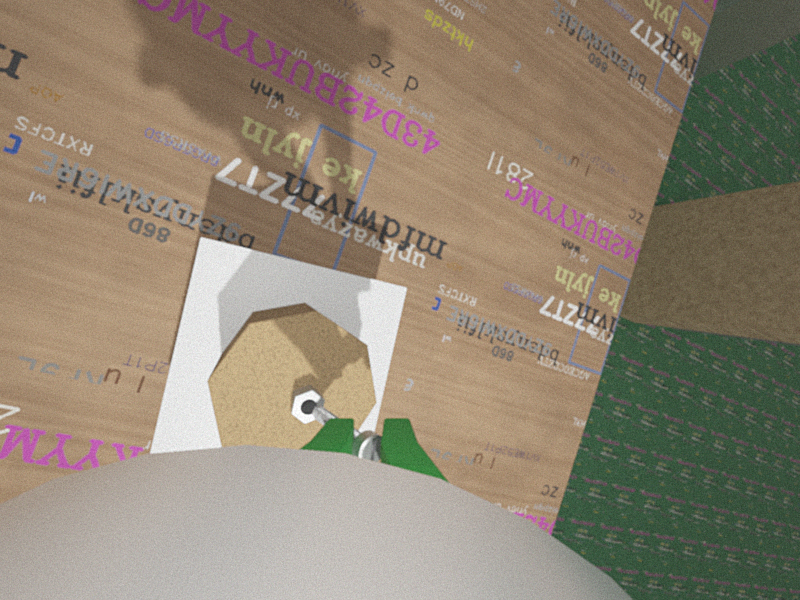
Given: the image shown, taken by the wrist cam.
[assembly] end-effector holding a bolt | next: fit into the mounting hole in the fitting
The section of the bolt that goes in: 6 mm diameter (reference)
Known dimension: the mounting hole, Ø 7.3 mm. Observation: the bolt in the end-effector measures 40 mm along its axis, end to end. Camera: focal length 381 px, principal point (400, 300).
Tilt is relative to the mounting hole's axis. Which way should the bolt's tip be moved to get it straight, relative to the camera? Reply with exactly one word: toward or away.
away
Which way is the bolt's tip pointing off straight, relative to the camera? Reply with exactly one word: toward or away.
toward
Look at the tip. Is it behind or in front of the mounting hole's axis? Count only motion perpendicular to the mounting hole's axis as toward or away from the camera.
behind
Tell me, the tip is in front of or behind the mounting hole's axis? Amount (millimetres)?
4 mm behind
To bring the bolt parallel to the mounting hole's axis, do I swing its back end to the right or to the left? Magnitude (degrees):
18° left
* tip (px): (318, 412)
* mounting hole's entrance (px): (308, 407)
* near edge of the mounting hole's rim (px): (305, 399)
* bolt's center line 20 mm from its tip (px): (343, 429)
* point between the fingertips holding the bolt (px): (369, 442)
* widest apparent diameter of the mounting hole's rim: 18 px
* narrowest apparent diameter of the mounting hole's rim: 16 px
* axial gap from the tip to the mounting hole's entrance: 1 mm
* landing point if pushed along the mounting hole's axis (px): (318, 411)
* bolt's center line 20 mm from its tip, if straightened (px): (325, 430)
